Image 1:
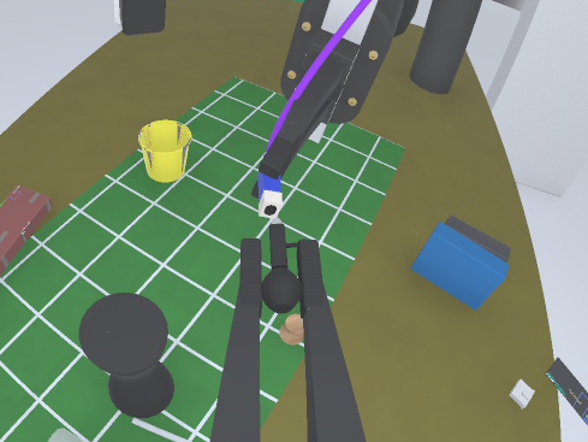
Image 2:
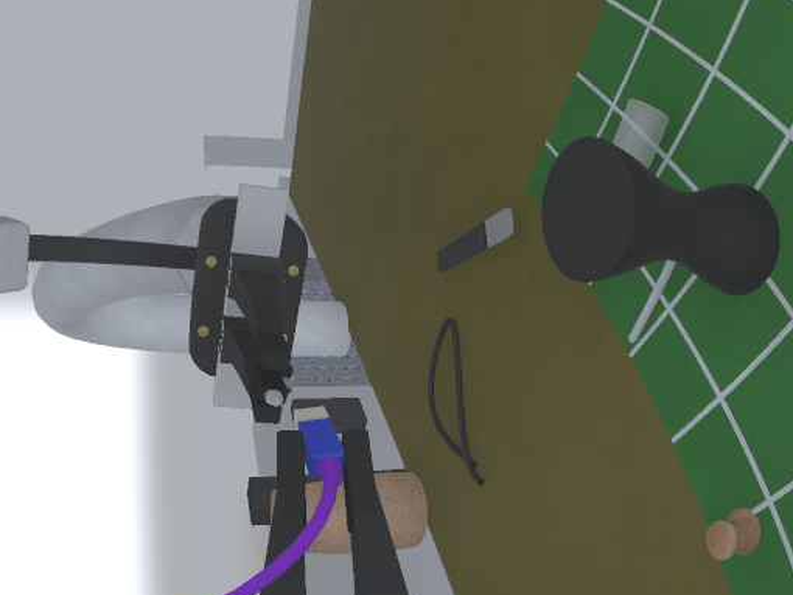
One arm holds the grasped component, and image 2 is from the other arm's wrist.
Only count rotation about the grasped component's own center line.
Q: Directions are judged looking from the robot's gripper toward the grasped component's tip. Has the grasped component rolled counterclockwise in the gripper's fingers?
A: yes

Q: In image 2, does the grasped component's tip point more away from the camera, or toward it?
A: toward

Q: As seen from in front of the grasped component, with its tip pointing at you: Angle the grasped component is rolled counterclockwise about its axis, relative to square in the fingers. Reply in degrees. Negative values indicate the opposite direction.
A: -8.7
